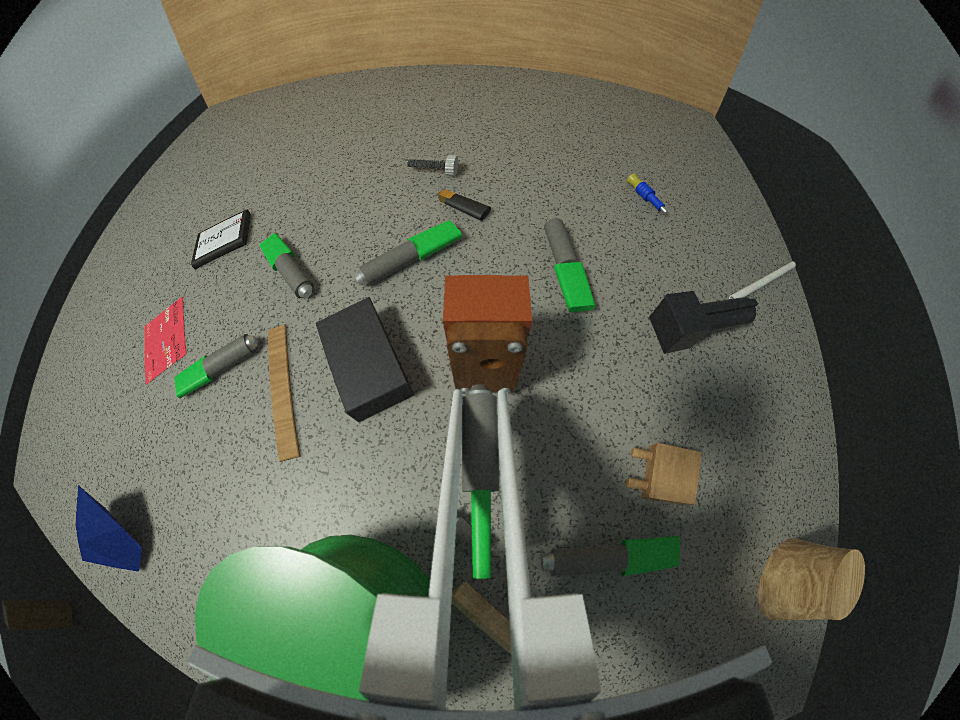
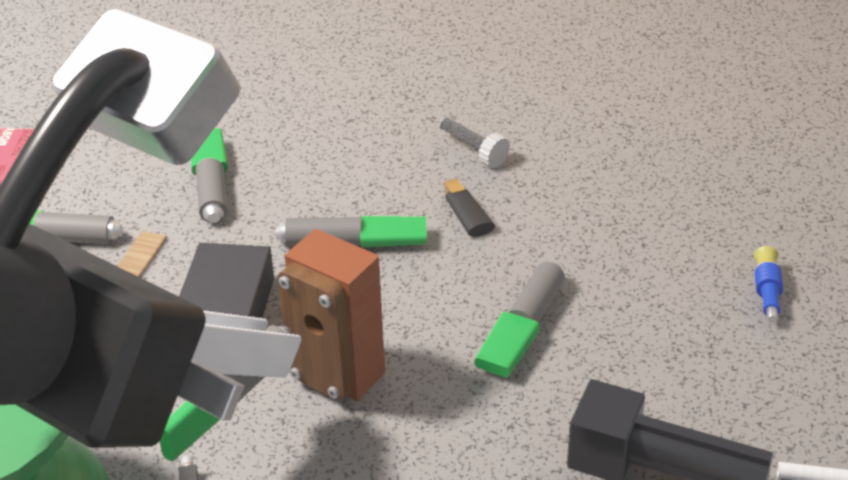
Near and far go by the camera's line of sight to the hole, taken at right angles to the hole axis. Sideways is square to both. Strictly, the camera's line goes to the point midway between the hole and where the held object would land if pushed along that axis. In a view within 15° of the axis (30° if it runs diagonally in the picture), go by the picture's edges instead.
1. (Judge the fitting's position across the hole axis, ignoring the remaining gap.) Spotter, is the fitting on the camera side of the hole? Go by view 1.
Yes

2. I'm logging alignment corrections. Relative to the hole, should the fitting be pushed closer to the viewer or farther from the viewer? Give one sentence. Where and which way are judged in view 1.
It should be pushed farther from the viewer.

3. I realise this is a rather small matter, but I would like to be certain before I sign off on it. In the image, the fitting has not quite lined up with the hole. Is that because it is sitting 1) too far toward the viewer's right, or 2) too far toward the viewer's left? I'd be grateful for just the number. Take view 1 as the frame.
2

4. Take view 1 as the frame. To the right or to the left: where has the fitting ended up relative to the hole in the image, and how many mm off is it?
To the left, 5.7 mm
